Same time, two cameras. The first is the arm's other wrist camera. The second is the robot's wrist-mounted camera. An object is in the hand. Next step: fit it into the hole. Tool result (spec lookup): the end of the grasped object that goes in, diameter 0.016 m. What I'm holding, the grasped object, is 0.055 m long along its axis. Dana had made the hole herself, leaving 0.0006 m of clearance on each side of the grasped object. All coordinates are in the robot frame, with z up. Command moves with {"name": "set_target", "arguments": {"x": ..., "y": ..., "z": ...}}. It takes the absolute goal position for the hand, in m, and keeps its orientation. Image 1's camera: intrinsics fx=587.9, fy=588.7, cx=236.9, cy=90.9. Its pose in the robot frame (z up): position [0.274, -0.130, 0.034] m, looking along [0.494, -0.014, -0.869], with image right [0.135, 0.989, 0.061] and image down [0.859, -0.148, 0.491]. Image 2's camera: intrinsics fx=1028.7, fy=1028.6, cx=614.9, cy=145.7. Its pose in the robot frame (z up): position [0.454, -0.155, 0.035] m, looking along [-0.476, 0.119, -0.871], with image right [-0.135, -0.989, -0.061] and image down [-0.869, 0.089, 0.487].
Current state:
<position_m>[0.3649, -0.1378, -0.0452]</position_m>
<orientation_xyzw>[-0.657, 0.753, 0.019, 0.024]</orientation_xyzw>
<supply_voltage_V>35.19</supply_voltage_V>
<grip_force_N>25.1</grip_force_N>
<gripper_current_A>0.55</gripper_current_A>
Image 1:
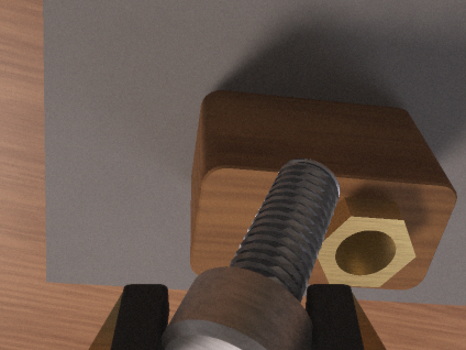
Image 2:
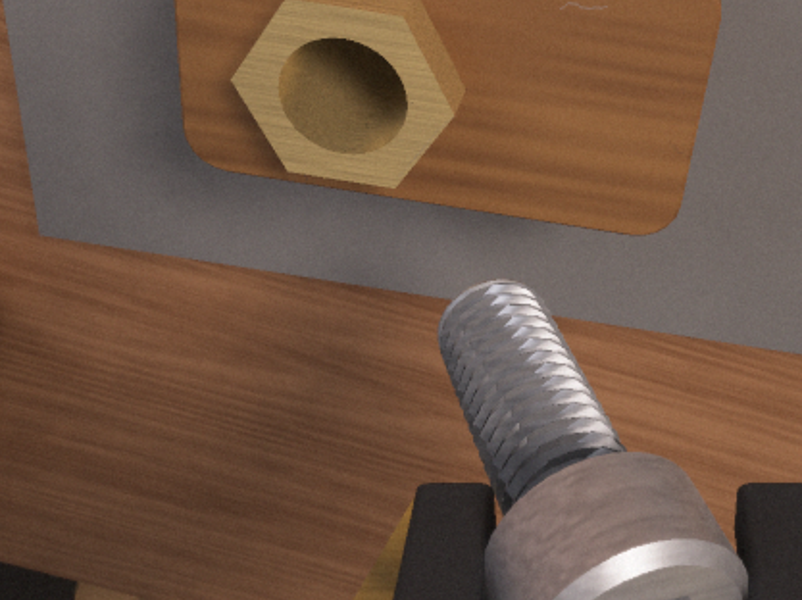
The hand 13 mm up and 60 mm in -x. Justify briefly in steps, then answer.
Now at [0.3649, -0.1378, -0.0452]
Move by [-0.0600, 0.0000, 0.0130]
x: 0.3649 - 0.0600 = 0.3049
y: -0.1378 + 0.0000 = -0.1378
z: -0.0452 + 0.0130 = -0.0322
Answer: {"name": "set_target", "arguments": {"x": 0.3049, "y": -0.1378, "z": -0.0322}}
